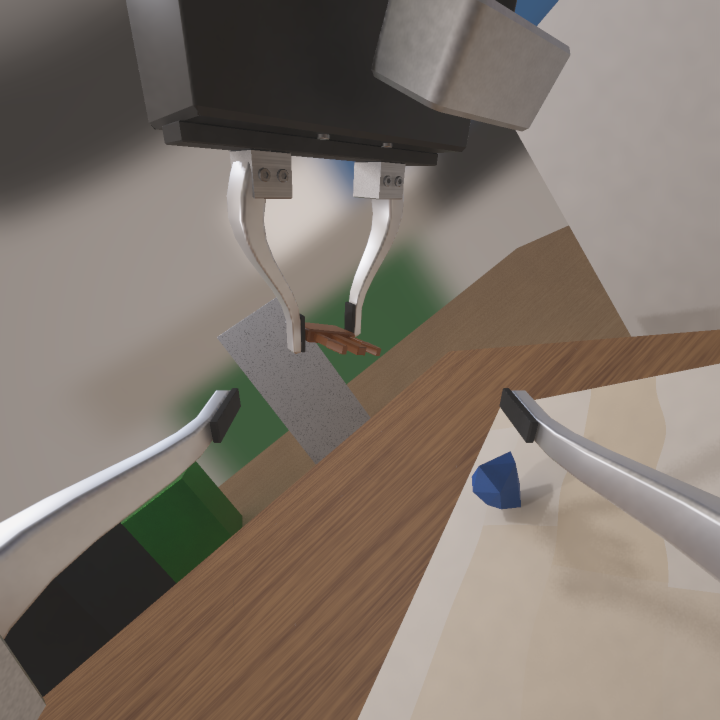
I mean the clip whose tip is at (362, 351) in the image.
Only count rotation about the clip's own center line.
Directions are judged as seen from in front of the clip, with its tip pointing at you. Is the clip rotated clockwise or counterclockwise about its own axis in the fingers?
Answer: clockwise
